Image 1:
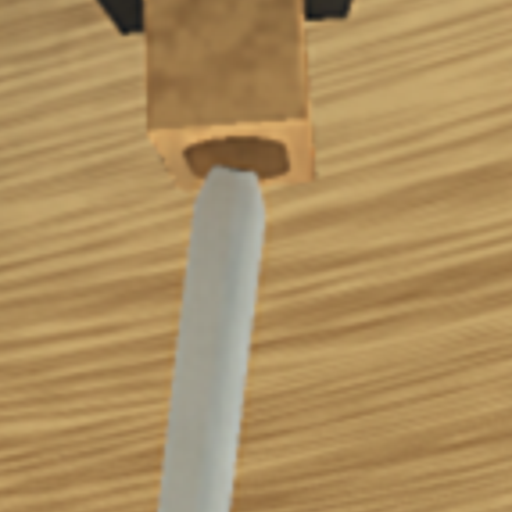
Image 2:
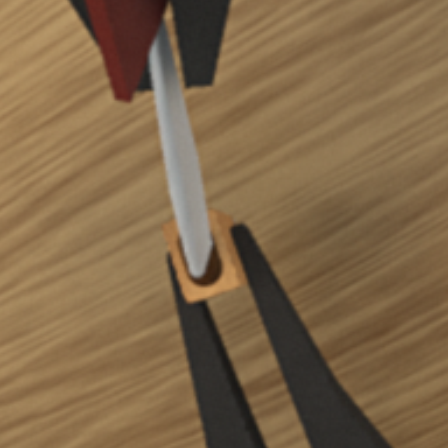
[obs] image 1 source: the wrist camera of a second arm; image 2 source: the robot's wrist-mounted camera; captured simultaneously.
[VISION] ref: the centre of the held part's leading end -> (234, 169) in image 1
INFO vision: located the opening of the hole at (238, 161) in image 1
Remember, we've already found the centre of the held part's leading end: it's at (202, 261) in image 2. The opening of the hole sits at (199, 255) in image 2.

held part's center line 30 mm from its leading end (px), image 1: (199, 451)
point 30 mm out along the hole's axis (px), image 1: (256, 450)
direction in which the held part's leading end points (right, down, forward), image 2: [0.00, 0.57, 0.82]
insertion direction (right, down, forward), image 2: [0.10, 0.27, 0.96]
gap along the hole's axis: 1 mm
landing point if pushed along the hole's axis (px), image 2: (202, 261)
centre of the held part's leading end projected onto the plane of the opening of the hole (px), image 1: (233, 156)

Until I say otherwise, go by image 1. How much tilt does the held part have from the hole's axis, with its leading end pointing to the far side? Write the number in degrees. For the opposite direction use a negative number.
-17

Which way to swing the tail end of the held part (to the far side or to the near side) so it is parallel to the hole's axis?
near side

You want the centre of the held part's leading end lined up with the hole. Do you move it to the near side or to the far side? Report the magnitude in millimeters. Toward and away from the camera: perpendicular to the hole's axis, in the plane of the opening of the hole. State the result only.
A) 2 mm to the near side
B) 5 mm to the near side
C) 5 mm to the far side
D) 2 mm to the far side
D

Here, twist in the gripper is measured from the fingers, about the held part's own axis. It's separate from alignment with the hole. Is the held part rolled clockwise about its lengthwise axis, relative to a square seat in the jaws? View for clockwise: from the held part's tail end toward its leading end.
yes

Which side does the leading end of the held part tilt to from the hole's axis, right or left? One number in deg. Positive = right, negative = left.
+10

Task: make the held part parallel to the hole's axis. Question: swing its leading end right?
no

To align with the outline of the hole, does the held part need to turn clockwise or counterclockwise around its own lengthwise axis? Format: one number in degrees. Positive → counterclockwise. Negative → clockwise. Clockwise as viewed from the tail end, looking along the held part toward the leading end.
+32

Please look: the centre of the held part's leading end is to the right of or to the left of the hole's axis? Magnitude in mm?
0 mm

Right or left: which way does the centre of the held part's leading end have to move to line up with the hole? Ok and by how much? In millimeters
0 mm

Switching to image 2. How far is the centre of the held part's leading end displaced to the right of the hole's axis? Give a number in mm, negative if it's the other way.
+1

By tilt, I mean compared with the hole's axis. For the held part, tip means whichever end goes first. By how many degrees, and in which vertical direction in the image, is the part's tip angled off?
19° down
